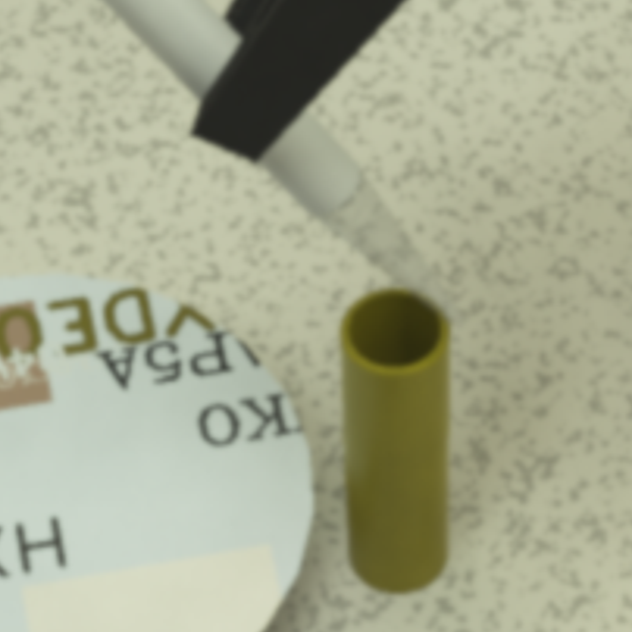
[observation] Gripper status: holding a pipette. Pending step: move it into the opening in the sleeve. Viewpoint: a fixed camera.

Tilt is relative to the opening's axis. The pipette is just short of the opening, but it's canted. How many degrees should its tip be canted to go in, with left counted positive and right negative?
+34°
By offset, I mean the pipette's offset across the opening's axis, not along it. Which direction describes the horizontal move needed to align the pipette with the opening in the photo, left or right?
Left
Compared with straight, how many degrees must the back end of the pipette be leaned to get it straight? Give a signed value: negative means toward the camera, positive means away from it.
-7°
